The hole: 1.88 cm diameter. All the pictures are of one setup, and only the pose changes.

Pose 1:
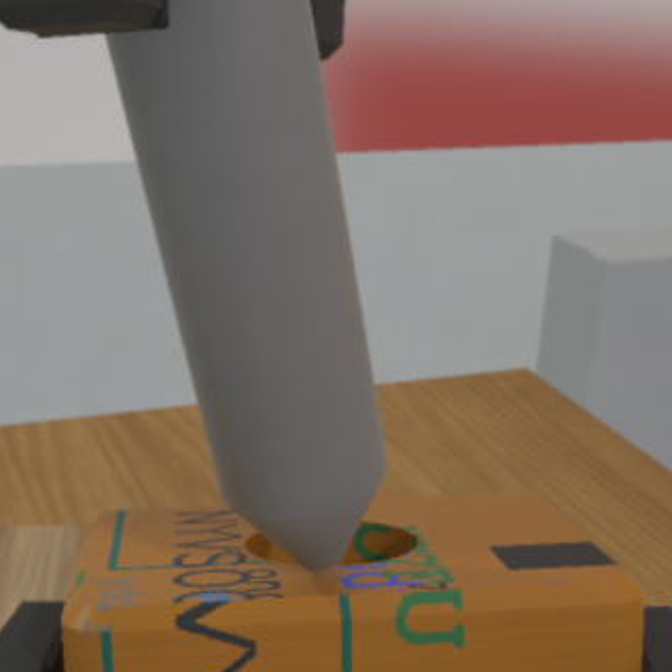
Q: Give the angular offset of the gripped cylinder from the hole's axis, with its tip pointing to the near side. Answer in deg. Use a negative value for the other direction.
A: -17
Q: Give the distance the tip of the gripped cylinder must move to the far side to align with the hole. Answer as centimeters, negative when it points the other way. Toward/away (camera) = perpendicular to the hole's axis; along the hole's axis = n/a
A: +1.1
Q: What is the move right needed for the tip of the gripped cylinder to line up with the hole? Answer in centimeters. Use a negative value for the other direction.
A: +0.1
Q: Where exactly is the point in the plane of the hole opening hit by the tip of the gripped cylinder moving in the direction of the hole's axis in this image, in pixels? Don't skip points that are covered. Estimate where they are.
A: (321, 571)
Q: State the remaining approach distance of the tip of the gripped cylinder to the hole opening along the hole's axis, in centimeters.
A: 0.1 cm

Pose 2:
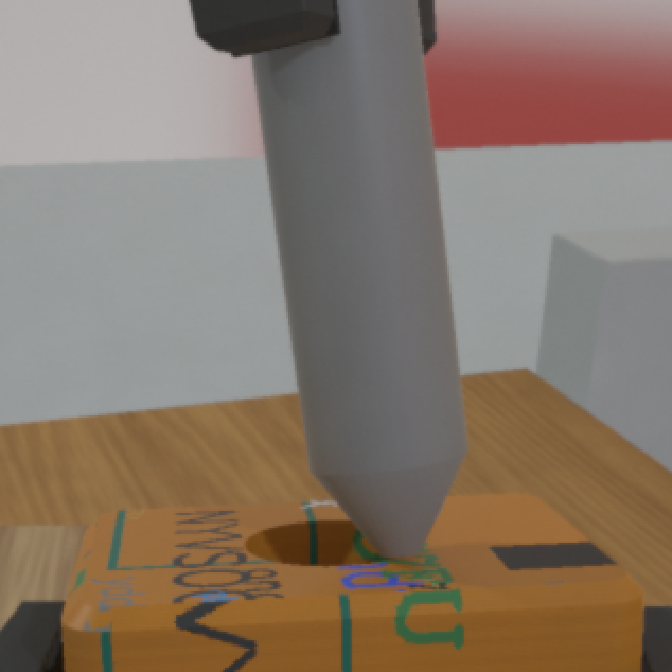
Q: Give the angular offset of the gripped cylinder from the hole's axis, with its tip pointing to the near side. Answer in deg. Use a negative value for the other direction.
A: +3
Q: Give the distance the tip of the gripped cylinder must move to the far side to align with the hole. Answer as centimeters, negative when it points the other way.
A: +0.7
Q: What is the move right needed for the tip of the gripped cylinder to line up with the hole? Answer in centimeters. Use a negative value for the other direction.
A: -0.7
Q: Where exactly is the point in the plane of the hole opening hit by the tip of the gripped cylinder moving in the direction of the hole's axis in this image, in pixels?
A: (400, 558)
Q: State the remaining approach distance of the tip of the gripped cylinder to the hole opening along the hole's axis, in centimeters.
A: 0.1 cm

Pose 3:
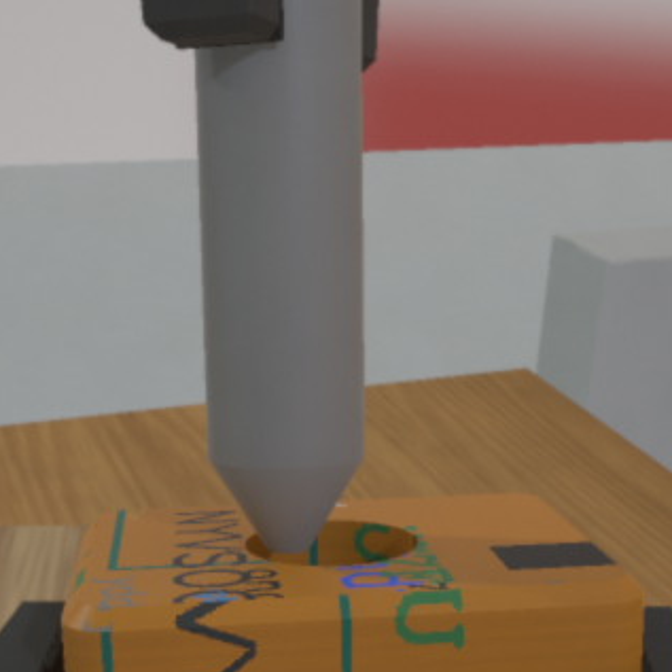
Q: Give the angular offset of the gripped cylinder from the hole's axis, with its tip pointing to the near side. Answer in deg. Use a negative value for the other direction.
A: +3
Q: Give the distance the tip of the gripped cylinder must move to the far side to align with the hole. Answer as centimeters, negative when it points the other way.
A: +0.3
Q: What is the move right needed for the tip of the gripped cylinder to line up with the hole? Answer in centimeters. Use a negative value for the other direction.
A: +0.5
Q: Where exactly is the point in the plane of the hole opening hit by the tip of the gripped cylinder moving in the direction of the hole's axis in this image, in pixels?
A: (288, 551)
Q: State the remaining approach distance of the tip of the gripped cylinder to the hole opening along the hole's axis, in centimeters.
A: 0.0 cm

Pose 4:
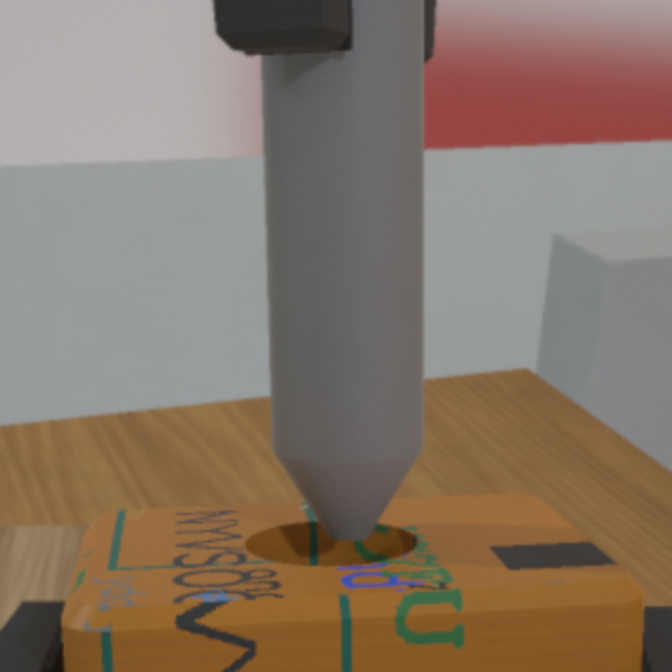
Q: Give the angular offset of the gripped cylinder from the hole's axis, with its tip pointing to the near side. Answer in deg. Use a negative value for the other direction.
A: 0
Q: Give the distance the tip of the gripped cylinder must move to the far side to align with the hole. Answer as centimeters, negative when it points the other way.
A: -0.2
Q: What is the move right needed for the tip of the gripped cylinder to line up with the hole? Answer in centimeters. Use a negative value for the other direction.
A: -0.2
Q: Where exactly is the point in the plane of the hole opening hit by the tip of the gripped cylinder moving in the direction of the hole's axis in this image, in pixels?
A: (349, 537)
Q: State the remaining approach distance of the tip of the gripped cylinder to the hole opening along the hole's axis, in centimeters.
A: 0.0 cm

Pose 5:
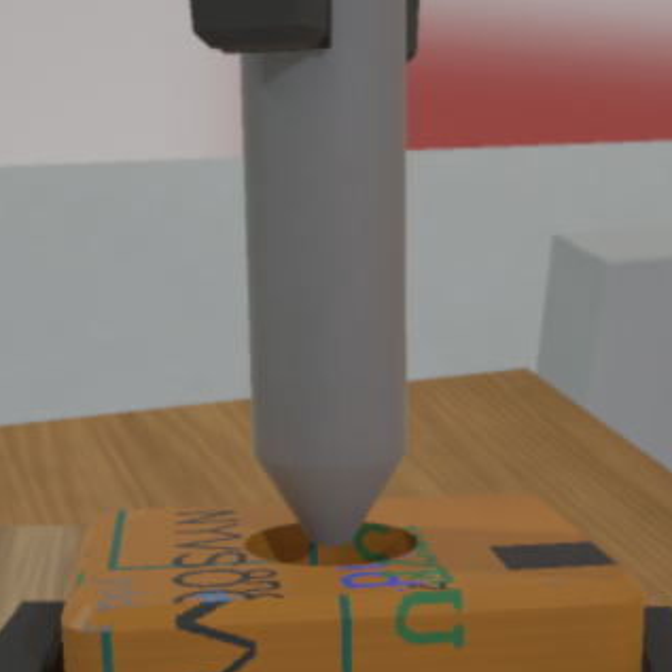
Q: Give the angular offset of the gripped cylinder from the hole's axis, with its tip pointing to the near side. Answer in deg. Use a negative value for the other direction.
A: 0
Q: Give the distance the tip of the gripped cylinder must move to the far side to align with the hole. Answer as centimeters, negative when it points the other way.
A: 0.0
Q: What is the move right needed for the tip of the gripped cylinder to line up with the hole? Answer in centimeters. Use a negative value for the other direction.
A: 0.0
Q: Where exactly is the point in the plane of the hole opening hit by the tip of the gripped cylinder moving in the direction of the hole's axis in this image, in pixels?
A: (331, 541)
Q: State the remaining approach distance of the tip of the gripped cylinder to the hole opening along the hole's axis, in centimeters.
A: 0.0 cm

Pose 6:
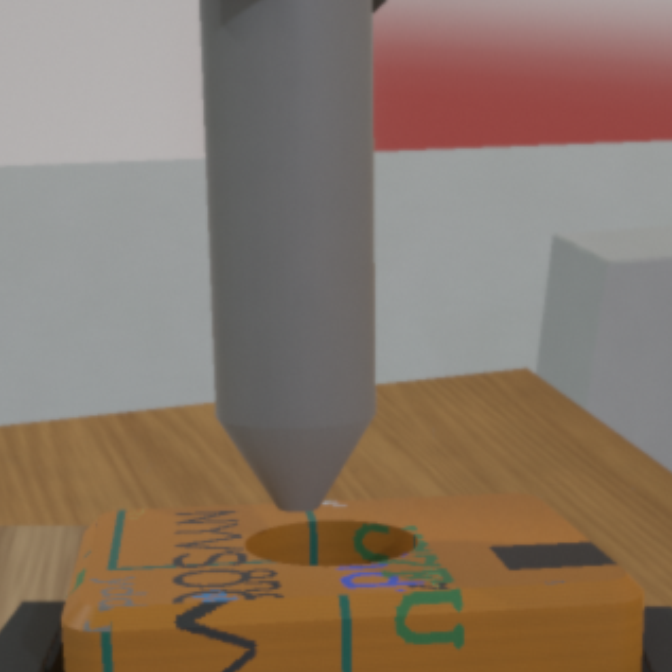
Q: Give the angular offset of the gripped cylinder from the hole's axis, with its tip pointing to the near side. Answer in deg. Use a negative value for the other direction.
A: 0
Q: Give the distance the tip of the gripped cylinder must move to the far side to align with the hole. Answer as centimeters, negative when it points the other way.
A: +0.4
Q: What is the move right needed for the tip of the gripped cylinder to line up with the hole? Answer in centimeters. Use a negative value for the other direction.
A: +0.3
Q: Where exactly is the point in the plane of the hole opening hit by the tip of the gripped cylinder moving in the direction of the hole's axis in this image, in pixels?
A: (299, 553)
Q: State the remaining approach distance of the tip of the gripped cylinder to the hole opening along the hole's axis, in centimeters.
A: 0.5 cm

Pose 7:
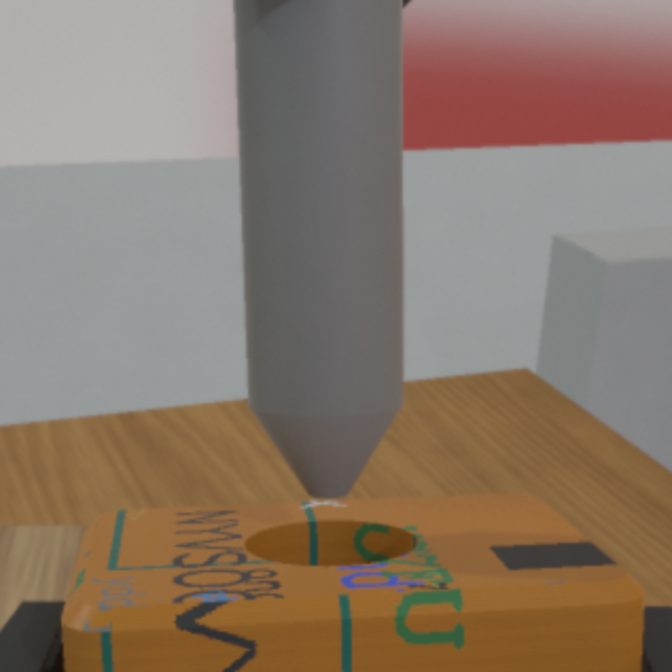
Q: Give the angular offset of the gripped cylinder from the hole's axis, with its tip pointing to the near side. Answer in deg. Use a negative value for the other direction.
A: 0
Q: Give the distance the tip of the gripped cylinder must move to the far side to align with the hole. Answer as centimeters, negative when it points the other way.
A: +0.1
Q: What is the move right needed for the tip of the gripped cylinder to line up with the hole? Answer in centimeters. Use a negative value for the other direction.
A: 0.0
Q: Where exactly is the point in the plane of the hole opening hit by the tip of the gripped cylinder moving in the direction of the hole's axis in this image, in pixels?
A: (329, 543)
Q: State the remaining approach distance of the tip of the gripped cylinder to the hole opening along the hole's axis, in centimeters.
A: 0.6 cm

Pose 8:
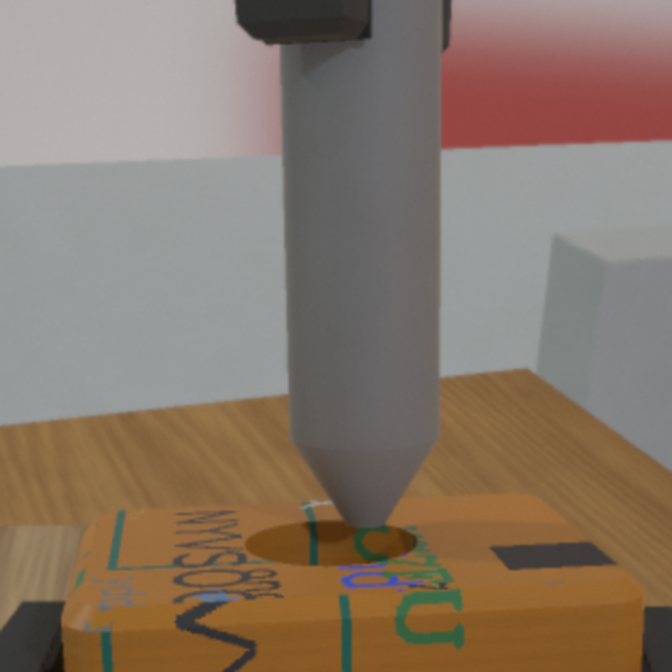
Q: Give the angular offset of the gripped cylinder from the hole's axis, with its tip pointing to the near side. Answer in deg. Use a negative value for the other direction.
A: 0
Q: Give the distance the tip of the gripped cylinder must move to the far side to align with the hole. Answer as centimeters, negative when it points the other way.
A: -0.3
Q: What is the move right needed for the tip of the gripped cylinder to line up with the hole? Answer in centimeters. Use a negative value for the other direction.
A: -0.4
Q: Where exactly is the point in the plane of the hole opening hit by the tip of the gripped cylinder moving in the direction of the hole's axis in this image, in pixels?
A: (365, 533)
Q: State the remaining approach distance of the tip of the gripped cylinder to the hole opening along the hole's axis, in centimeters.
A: 0.1 cm
